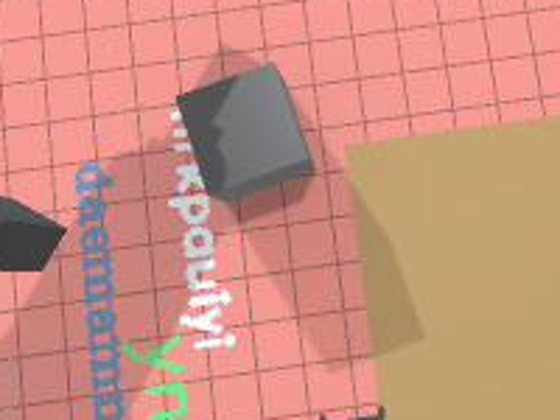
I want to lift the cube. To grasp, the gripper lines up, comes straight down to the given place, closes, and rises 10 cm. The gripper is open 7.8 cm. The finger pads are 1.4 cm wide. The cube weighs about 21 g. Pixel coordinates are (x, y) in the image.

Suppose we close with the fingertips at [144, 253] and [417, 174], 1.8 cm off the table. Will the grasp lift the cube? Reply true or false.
false
